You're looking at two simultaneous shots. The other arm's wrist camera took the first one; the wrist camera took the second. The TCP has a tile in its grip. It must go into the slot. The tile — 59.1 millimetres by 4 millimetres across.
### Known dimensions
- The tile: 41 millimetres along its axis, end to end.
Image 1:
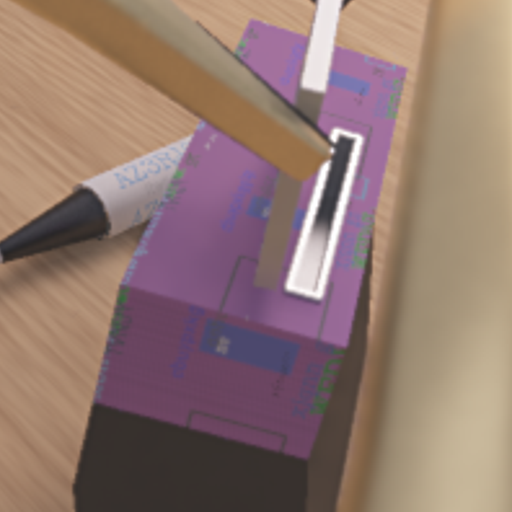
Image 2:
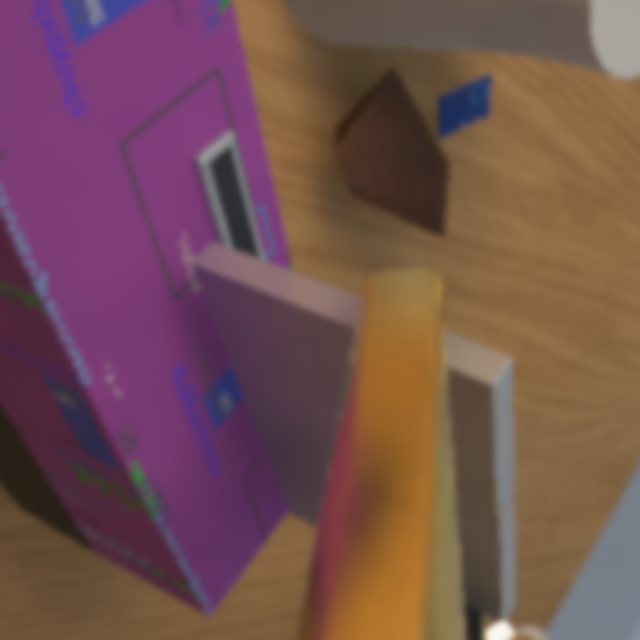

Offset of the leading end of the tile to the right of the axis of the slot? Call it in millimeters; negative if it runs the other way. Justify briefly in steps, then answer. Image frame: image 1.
Leading end at (283, 195), slot at (328, 204)
Gap along the axis ≈ 3.0 mm
Pushed straight in, it lands at (279, 208)
Its miss has a component of 45.5 px to the left
Scale that way ≈ 5.17 px/mm
Offset = 45.5 / 5.17 = 8.8 mm
Final answer: -8.8
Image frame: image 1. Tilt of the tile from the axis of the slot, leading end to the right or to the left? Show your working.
Leading end at (283, 195)
30 mm back along its center line: (315, 61)
If it were straight, that would be at (323, 61)
The difference has a component of 6.7 px to the left
At about 5.61 px/mm, that's 6.7 / 5.61 = 1.2 mm
Its rear end leans asin(1.2 / 30) = 2° that way, so its leading end points to the right
Final answer: right
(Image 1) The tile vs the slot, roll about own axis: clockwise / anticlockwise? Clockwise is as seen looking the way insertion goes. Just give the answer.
anticlockwise
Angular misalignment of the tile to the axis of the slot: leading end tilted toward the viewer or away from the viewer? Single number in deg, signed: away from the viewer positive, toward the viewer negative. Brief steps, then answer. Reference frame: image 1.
Leading end at (283, 195)
30 mm back along its center line: (315, 61)
If it were straight, that would be at (323, 61)
The difference has a component of 2.5 px toward the viewer
At about 2.46 px/mm, that's 2.5 / 2.46 = 1.0 mm
Its rear end leans asin(1.0 / 30) = 2° that way, so its leading end points away from the viewer
Final answer: 2
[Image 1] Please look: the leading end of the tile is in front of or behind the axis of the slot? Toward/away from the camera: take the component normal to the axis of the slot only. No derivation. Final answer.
in front
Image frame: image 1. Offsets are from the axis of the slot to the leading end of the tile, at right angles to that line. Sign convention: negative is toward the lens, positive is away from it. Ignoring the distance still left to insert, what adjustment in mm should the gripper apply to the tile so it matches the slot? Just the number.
6.2
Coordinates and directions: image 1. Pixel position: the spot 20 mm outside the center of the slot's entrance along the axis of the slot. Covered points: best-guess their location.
(355, 120)
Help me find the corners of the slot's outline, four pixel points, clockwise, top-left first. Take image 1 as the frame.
(338, 131), (357, 138), (316, 293), (292, 286)
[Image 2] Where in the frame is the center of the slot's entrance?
(266, 323)
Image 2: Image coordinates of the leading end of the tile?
(256, 399)
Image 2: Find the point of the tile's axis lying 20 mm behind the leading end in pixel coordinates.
(370, 453)
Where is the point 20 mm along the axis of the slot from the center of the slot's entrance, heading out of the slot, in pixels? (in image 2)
(382, 364)
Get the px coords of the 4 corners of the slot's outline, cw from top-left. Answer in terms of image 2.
(208, 163), (230, 144), (310, 442), (295, 460)
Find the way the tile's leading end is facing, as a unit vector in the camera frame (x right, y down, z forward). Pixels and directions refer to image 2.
[-0.85, -0.41, 0.33]
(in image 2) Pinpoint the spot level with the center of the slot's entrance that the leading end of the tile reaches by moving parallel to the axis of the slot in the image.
(240, 393)
